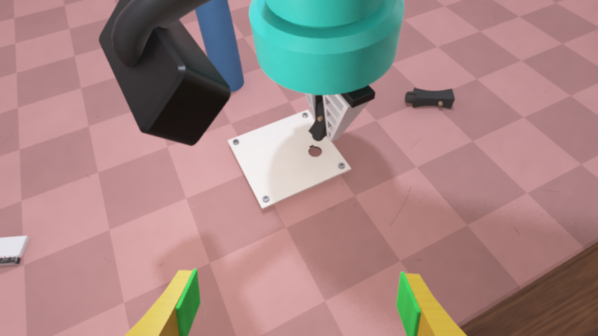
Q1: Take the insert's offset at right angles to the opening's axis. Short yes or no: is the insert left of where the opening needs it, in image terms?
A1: No
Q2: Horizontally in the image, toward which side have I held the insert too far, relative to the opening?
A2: The right.
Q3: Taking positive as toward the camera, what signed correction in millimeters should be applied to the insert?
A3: +8.9 mm
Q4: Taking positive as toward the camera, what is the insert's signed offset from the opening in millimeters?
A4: -8.9 mm
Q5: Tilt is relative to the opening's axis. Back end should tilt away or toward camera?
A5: away
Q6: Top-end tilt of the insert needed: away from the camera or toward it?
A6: The top end needs tilting 6° away from the camera.
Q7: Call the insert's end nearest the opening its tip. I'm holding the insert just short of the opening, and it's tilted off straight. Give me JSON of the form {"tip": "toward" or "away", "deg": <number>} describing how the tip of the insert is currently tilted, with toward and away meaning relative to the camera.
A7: {"tip": "away", "deg": 6}
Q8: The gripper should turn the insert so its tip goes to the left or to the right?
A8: So the tip goes to the right.
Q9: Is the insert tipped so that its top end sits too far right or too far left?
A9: right
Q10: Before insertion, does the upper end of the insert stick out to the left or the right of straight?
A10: right
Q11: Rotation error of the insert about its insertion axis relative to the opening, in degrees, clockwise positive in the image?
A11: -18
